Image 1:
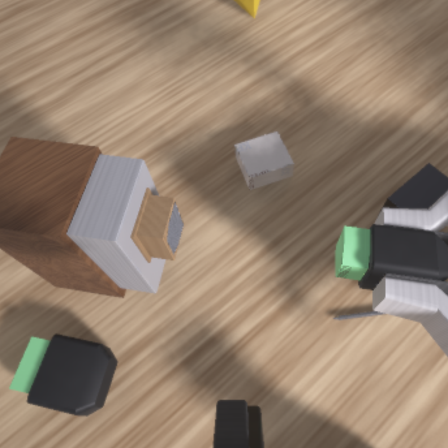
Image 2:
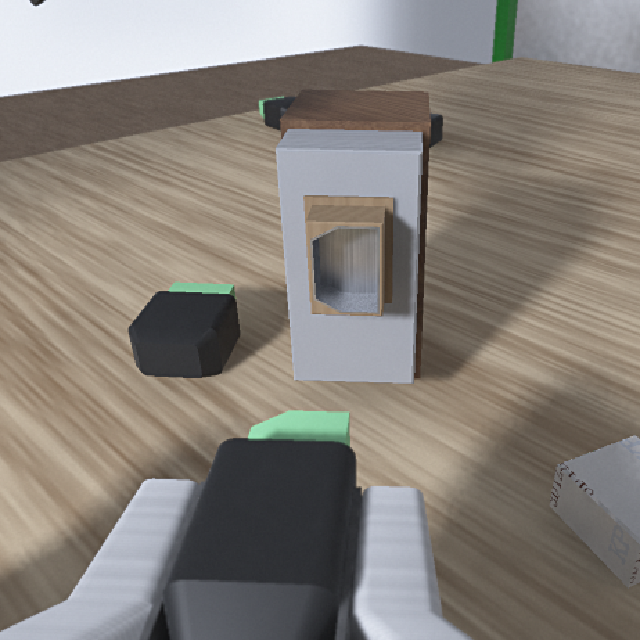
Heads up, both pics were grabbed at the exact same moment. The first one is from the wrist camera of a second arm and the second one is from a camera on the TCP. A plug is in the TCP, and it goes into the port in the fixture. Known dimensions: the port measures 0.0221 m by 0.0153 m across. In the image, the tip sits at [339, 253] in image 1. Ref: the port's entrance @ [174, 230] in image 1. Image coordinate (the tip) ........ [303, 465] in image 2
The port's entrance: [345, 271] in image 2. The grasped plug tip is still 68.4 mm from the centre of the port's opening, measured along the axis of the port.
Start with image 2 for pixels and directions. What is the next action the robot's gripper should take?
It's lined up and straight, so slide it straight in.
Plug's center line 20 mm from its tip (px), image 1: [390, 260]
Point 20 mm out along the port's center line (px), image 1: [221, 236]
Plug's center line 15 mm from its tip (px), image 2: [287, 541]
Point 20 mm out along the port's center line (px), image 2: [336, 311]
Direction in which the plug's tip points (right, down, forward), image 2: [0.03, -0.52, 0.85]
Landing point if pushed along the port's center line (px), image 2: [345, 271]
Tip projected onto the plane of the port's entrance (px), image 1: [174, 230]
